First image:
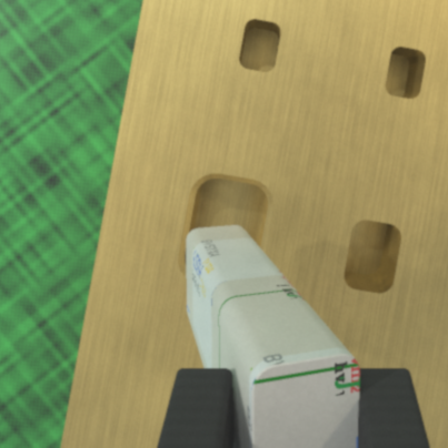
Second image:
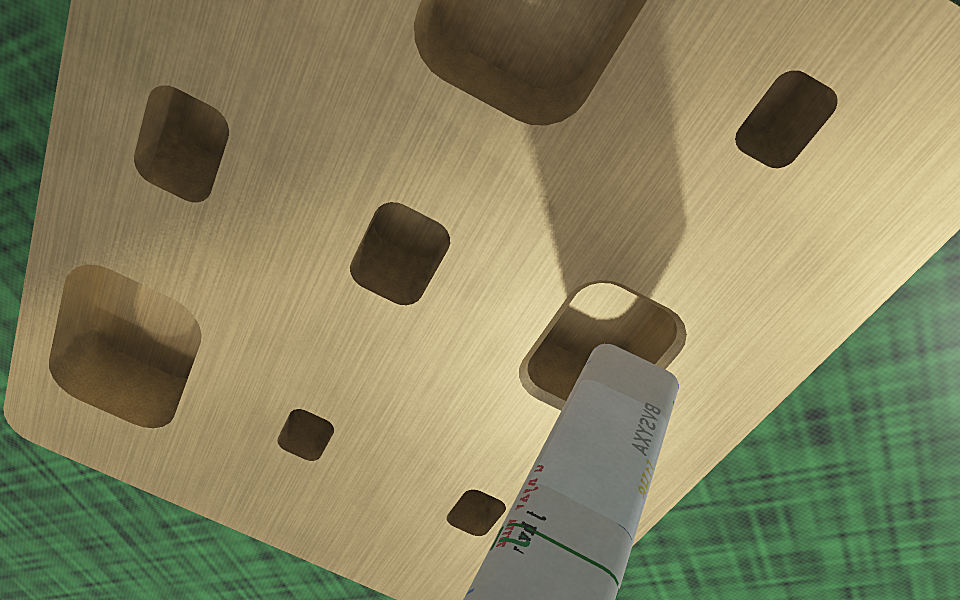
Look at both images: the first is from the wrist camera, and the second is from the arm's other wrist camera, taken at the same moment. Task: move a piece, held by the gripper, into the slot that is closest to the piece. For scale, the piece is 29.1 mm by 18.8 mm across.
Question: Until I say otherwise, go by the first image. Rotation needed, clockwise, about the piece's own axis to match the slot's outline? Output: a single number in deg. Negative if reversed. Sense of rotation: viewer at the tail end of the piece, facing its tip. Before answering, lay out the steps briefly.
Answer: Across its tip, its midline runs from [186, 275] to [246, 268]
Matched to the slot, that would run from [186, 269] to [245, 274]
So it's rolled about 11° counterclockwise
So: 11
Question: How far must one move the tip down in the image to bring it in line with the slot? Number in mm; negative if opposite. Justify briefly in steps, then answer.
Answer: Tip at [216, 272], slot at [226, 232]
Gap along the axis ≈ 26.1 mm
Pushed straight in, it lands at [222, 250]
Its miss has a component of 18.6 px down in the image
Scale that way ≈ 2.77 px/mm
Offset = 18.6 / 2.77 = 6.7 mm
So: -6.7
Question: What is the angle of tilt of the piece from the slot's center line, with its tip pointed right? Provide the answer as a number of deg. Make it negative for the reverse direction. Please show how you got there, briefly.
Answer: Tip at [216, 272]
50 mm back along its center line: [255, 345]
If it were straight, that would be at [198, 338]
The difference has a component of 56.2 px right
At about 4.47 px/mm, that's 56.2 / 4.47 = 12.6 mm
Its tail end leans asin(12.6 / 50) = 15° that way, so its tip points left
So: -15
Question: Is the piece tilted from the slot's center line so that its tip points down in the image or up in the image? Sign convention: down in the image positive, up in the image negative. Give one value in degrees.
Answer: -3
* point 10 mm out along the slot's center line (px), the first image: [224, 238]
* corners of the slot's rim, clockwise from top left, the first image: [198, 175], [271, 188], [253, 288], [180, 276]
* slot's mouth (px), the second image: [599, 356]
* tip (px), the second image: [614, 410]
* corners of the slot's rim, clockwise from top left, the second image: [591, 277], [690, 328], [606, 426], [516, 382]
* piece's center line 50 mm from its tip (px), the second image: [545, 579]
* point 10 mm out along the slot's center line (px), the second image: [598, 382]
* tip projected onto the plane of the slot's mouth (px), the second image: [614, 337]
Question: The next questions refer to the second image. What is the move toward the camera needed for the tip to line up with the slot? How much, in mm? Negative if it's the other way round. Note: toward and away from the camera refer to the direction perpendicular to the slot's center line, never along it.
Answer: -5.8
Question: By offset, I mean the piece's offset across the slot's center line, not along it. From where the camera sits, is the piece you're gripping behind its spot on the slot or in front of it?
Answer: In front
